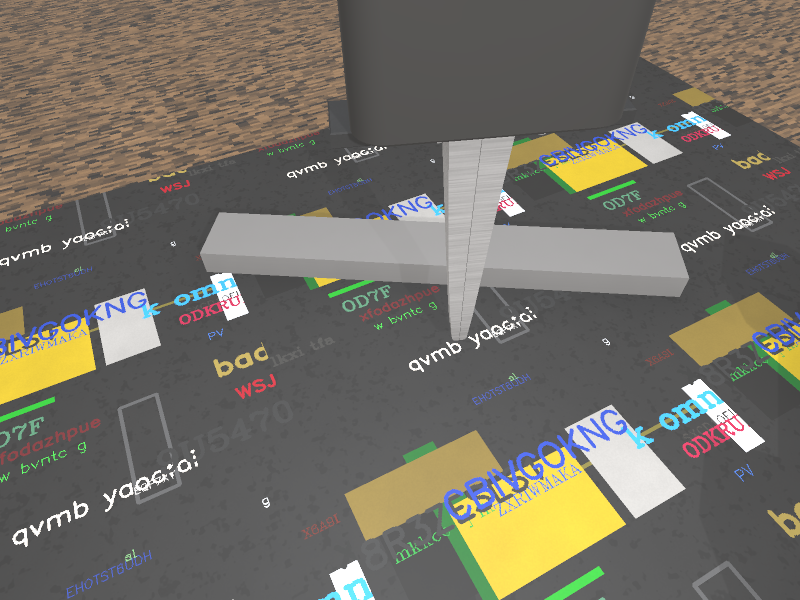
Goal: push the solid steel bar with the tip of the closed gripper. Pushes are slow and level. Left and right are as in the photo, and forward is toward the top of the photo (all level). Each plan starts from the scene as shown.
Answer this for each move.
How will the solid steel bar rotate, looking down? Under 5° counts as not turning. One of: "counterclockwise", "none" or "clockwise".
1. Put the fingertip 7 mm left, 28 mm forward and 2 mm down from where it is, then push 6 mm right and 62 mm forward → counterclockwise
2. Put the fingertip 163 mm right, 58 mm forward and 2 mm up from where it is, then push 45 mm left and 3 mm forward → none
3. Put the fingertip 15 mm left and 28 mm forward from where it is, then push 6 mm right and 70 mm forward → clockwise
